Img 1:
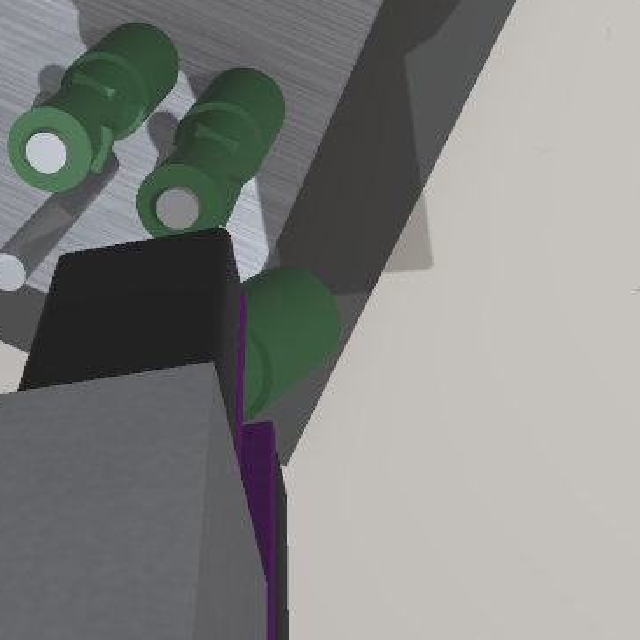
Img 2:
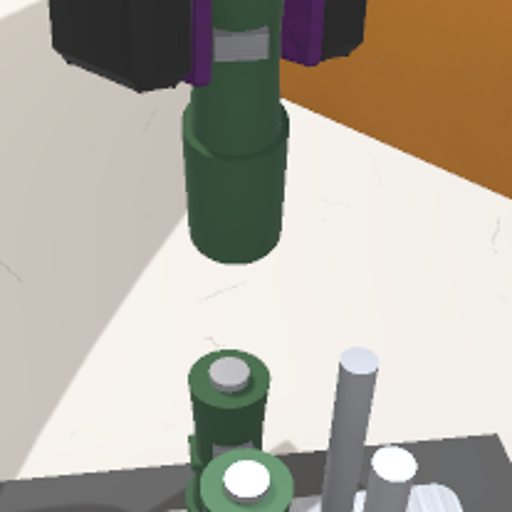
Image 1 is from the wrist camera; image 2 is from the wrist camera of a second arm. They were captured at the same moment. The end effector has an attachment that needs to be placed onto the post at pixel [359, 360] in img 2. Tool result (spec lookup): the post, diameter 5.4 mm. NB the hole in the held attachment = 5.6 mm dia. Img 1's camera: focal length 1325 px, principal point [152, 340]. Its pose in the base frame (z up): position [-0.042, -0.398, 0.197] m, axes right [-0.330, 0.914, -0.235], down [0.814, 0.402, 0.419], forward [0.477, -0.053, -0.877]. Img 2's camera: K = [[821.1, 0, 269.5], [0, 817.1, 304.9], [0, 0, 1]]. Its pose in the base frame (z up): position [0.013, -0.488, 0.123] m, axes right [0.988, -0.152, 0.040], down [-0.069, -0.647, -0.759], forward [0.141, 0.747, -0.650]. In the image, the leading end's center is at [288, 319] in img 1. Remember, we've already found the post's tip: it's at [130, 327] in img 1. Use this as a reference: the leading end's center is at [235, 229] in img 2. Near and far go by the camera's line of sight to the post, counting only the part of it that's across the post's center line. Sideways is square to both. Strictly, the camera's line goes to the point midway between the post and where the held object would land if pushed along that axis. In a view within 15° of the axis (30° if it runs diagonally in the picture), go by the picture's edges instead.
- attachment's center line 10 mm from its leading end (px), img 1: [255, 341]
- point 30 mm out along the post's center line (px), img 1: [63, 437]
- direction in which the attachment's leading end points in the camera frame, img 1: [0.46, -0.26, 0.85]
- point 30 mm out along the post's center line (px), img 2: [388, 172]
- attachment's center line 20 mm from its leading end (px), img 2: [235, 127]
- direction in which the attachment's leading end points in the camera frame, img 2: [-0.04, 0.55, 0.83]
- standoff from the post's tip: 1.04 cm
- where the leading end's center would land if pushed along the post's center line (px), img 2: [234, 285]
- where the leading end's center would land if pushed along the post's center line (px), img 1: [300, 286]

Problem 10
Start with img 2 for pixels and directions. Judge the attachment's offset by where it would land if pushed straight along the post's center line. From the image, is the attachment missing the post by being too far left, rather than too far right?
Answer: Yes

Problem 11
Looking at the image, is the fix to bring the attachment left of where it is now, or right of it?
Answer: The fix is to bring it right.

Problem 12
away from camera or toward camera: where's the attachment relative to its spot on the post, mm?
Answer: away from camera, 14.1 mm

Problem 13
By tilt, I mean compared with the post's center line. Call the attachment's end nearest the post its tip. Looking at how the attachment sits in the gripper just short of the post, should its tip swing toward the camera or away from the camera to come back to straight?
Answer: Its tip should swing 16° toward the camera.
